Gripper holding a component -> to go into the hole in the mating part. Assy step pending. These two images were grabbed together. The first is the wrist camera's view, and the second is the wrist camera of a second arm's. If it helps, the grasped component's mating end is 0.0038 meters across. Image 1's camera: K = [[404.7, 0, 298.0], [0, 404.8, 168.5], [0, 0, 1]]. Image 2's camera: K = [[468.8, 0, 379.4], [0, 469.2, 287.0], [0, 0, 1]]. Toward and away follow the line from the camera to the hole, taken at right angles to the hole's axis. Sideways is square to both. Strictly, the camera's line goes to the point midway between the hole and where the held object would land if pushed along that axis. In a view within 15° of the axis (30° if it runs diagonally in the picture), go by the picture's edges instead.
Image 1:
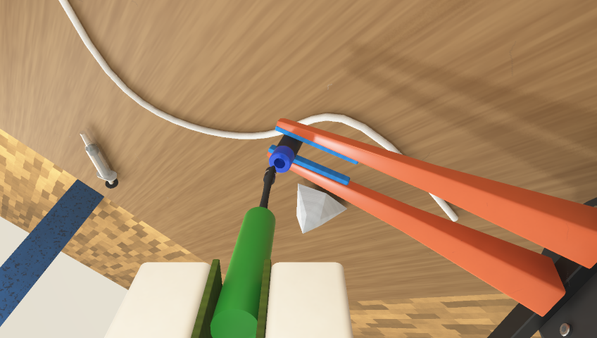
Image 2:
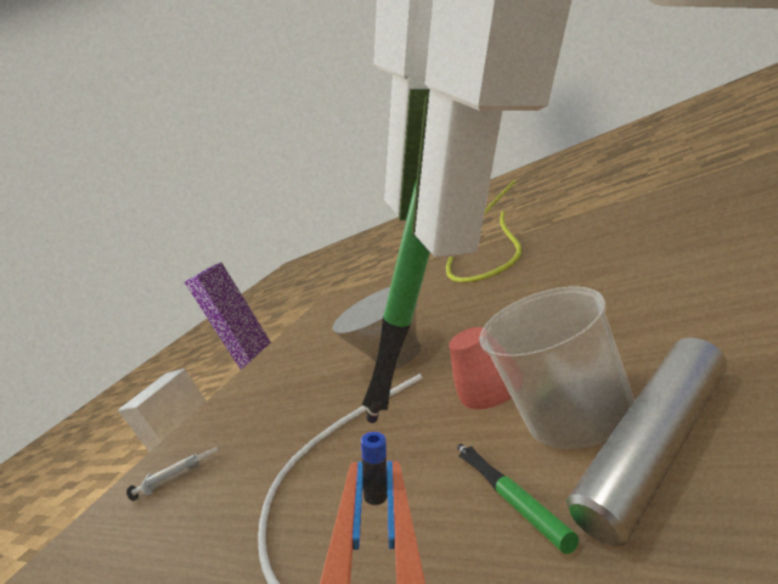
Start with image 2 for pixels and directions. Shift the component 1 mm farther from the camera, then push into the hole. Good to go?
Not yet. That move goes the wrong way. Swing the component's tail end 13 deg left and 9 deg farther from the camera, pivoting on its tip. Shift the component 1 mm closer to the camera. Then push it straight in.
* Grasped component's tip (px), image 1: [270, 171]
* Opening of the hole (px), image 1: [279, 163]
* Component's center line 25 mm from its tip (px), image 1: [264, 199]
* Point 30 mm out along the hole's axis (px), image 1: [253, 208]
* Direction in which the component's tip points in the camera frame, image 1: [0.01, -0.32, 0.95]
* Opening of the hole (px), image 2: [373, 438]
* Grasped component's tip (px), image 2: [371, 419]
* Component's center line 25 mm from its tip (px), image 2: [387, 357]
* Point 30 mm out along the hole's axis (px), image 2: [370, 356]
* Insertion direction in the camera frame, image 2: [0.03, 0.94, 0.33]
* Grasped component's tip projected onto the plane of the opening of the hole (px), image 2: [372, 436]
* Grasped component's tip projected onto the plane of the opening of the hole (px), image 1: [276, 163]
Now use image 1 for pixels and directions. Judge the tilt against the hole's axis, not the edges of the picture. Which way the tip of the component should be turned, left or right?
It should be turned to the right.
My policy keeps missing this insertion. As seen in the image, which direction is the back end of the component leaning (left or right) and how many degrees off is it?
Right, 6 degrees
